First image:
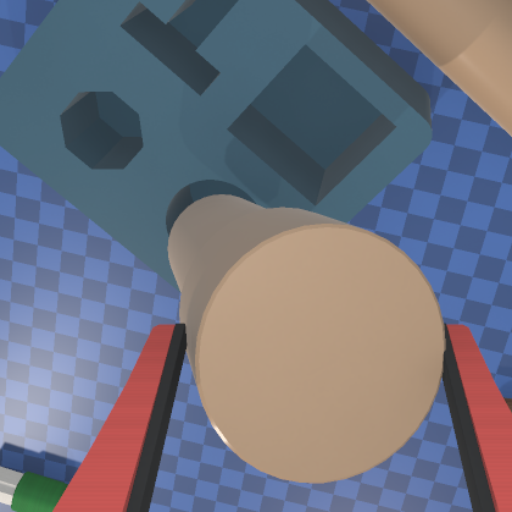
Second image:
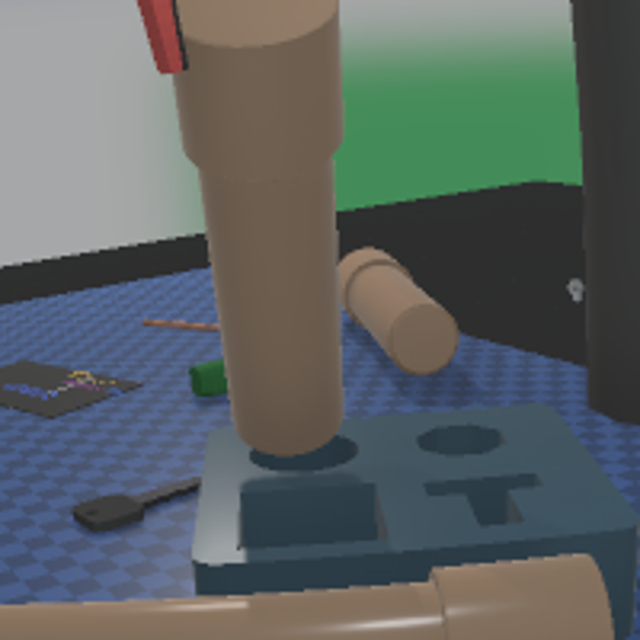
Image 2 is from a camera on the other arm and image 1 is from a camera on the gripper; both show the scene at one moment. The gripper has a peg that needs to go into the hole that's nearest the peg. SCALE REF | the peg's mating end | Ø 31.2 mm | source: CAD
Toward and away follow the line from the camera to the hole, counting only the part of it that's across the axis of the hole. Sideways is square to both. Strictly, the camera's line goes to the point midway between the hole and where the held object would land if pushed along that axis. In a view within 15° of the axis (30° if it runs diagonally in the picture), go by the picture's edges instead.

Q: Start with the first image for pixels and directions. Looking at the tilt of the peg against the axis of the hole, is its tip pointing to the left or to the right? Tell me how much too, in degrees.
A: Left, 9 degrees
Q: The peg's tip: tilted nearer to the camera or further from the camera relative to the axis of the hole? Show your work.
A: Tip at [220, 246]
50 mm back along its center line: [245, 271]
If it were straight, that would be at [173, 346]
The difference has a component of 82.1 px nearer to the camera
At about 3.53 px/mm, that's 82.1 / 3.53 = 23.3 mm
Its back end leans asin(23.3 / 50) = 28° that way, so its tip points further from the camera
Answer: Further
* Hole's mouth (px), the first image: [215, 226]
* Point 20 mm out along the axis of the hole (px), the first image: [198, 257]
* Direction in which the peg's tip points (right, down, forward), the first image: [-0.23, 0.00, 0.97]
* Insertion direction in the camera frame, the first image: [0.12, -0.36, 0.93]
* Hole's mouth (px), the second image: [303, 451]
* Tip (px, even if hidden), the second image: [288, 417]
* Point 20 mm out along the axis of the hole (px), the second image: [299, 384]
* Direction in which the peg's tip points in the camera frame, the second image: [0.08, 0.75, 0.66]
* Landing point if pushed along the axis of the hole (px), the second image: [291, 455]
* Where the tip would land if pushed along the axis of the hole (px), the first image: [228, 229]
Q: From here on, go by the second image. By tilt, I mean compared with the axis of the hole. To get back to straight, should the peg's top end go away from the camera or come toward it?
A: Away
